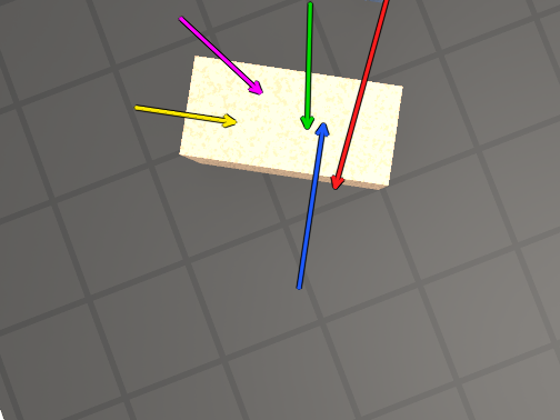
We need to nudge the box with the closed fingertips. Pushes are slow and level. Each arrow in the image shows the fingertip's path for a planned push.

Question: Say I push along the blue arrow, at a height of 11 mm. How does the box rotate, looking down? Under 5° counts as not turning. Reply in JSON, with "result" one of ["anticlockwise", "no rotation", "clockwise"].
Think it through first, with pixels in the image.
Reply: The push goes from [299, 287] to [323, 125].
In the image, it goes mostly up.
The center of mass is at [293, 127].
The push's line passes right of the center of mass.
Pushing up, right of the center of mass, turns it counterclockwise.
Answer: {"result": "anticlockwise"}
